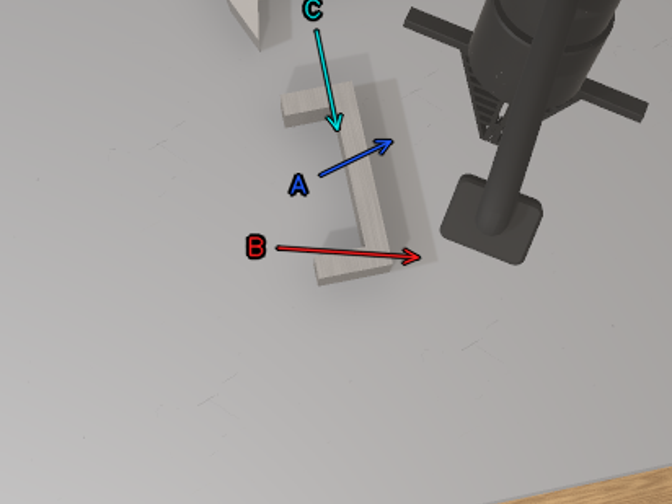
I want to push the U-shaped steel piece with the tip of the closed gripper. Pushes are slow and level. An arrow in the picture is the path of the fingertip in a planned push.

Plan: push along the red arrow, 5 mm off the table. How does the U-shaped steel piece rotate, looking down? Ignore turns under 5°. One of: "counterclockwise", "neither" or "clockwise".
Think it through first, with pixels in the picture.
The push goes from [278, 248] to [417, 257].
In the picture, it goes mostly right.
The center of mass is at [347, 181].
The push's line passes below the center of mass.
Pushing right, below the center of mass, turns it counterclockwise.
Answer: counterclockwise
